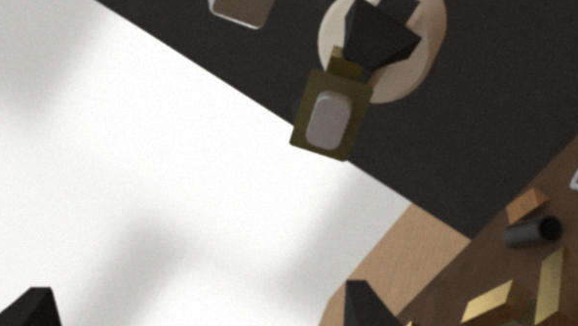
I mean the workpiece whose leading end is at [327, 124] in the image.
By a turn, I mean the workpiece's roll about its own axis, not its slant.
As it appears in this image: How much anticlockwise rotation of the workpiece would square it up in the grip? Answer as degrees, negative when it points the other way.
-12
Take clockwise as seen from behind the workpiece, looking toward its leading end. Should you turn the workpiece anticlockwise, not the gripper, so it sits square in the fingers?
Yes
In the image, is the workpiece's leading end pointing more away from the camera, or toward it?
Toward
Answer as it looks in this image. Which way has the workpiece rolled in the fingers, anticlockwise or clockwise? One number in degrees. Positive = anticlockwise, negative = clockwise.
12
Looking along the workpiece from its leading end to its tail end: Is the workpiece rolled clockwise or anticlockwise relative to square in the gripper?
Anticlockwise
